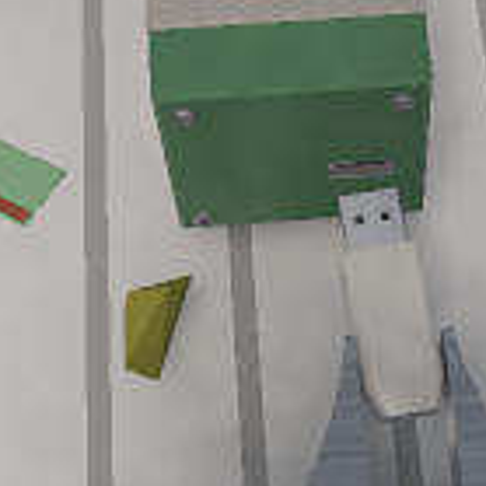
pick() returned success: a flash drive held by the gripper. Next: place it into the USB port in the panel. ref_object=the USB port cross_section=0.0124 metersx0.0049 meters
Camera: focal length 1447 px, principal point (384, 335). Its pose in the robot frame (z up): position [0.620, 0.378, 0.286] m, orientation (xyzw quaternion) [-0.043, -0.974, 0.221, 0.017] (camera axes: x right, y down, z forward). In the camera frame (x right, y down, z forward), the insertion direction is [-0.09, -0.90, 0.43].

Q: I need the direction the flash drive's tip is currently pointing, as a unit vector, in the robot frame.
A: [0.10, -0.98, 0.20]

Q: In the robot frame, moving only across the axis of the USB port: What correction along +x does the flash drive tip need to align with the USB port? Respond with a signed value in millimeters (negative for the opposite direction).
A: +1

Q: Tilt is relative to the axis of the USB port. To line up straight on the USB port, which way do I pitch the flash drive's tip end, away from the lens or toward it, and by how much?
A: Away from the lens, 12°

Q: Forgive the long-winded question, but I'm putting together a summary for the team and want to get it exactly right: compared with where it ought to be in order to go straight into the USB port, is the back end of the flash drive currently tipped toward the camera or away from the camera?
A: Away

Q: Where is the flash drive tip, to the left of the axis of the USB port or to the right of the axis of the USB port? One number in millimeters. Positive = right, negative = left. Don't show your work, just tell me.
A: +1

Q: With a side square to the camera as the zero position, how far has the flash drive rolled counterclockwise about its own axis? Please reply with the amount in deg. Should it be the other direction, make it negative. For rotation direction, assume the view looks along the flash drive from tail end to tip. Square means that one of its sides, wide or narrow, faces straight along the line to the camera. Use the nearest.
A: -5

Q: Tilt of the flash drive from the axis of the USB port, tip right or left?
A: left

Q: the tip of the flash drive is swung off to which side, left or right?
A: left

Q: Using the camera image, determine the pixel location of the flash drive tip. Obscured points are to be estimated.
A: (366, 195)

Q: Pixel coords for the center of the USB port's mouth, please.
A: (361, 169)

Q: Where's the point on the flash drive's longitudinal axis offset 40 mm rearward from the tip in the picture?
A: (403, 387)

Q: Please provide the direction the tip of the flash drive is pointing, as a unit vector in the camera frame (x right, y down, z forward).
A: [-0.18, -0.95, 0.23]

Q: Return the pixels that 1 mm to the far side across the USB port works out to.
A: 2.7

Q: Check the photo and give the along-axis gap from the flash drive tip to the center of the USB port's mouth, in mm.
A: 6 mm
